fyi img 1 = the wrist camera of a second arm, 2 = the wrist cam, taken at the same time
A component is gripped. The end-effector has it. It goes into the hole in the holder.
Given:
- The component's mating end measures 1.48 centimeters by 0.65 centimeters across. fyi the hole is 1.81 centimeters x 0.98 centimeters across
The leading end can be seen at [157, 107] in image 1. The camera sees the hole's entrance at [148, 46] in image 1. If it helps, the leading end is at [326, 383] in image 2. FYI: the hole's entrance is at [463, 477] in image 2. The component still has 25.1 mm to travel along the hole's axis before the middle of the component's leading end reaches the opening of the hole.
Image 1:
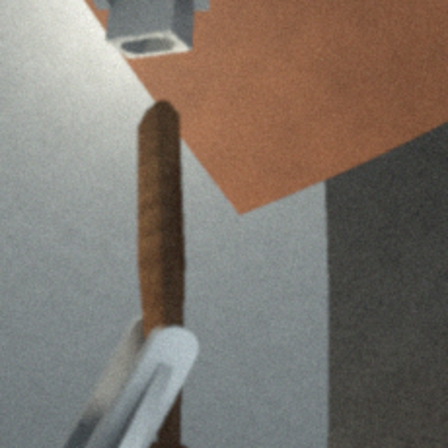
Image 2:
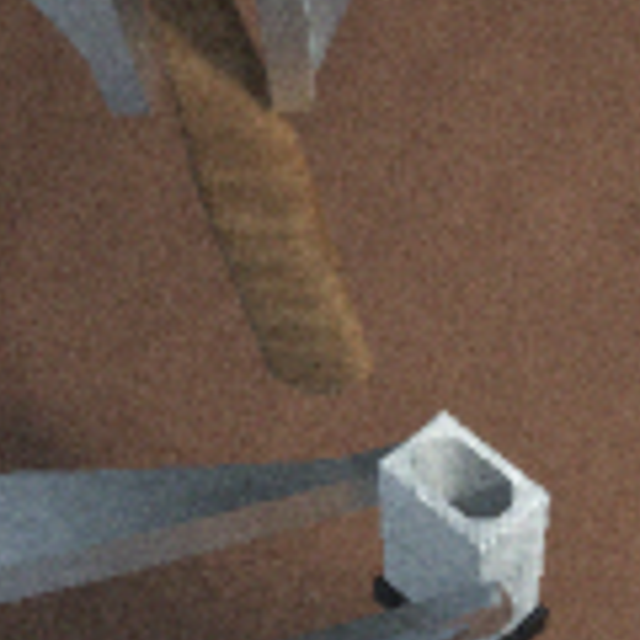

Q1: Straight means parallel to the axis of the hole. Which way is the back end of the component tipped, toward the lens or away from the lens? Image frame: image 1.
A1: Toward the lens
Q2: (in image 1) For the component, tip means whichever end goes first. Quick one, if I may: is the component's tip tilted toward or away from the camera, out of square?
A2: Away
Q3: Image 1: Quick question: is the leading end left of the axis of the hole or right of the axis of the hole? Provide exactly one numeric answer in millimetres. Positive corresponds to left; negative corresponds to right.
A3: -4
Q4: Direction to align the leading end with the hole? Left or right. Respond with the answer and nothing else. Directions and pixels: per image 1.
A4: left
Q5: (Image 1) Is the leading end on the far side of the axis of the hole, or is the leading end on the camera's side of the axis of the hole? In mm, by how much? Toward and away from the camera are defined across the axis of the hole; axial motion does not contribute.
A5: camera's side, 19 mm
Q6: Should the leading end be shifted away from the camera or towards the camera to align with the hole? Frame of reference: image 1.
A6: away
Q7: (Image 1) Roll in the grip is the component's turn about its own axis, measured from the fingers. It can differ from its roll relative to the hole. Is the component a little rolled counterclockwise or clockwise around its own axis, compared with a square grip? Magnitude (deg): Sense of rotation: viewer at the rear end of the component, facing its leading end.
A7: clockwise, 14°
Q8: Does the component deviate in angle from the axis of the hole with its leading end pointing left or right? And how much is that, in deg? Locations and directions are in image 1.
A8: left, 4°
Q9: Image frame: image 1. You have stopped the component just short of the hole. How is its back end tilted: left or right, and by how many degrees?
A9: Right, 4°
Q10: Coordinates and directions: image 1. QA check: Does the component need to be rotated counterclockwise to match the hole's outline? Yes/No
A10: No
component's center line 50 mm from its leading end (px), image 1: [162, 310]
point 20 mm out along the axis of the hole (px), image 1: [142, 109]
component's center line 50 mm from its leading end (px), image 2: [229, 111]
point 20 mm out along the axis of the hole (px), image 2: [464, 398]
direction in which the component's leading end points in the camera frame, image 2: [0.20, 0.75, 0.62]
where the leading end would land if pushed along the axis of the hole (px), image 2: [336, 483]
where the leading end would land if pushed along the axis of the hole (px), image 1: [164, 18]
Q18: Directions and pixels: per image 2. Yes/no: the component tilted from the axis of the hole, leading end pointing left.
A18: no
